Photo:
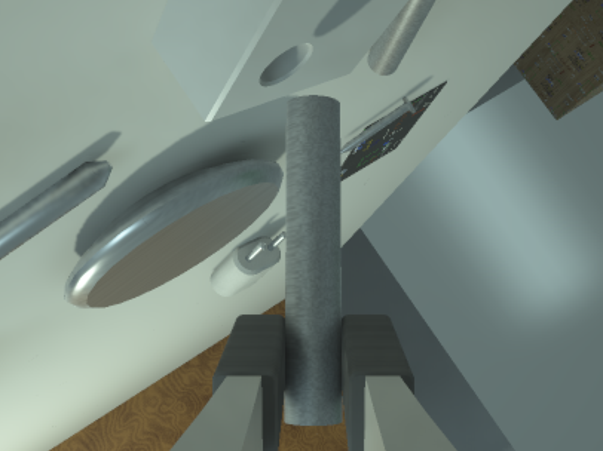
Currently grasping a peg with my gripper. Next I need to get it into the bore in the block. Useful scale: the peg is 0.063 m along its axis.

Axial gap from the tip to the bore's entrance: 9.9 mm
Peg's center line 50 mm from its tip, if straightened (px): x=457, y=309
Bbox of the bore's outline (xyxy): [261, 45, 310, 84]
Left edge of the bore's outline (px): x=262, y=82

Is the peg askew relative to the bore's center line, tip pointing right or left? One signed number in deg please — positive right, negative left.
33

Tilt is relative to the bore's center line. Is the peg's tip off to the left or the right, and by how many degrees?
The right, 33°
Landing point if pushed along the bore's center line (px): x=286, y=66
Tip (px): x=313, y=104
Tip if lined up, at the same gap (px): x=313, y=103
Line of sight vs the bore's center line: 69°
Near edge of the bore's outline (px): x=279, y=56
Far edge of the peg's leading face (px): x=317, y=113
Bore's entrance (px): x=286, y=65
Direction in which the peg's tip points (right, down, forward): [0.00, -0.99, 0.13]
